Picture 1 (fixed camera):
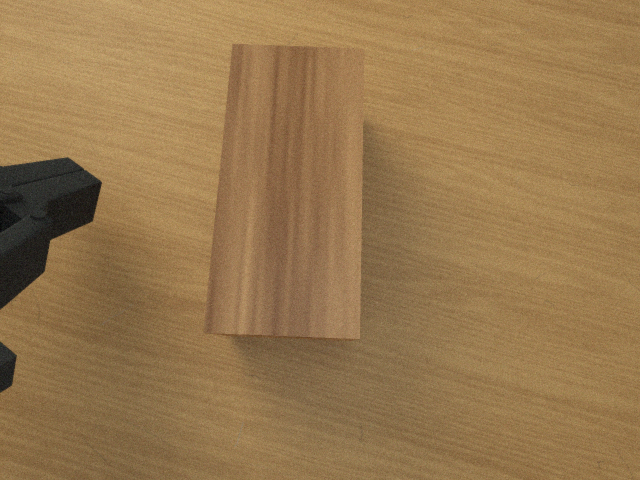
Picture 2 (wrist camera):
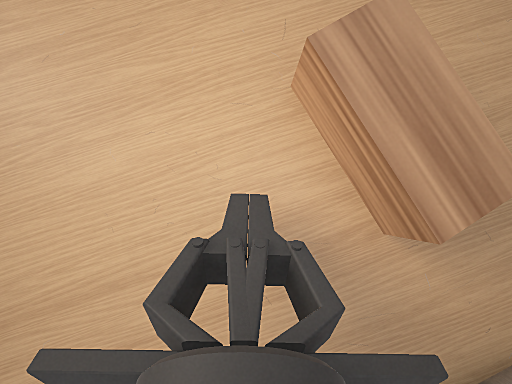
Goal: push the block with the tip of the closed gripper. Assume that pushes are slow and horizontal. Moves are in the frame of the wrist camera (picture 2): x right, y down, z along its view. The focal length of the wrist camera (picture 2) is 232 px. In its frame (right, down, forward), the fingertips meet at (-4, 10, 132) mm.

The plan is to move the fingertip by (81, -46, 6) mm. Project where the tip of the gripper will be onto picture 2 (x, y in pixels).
(384, 131)

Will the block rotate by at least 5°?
No.
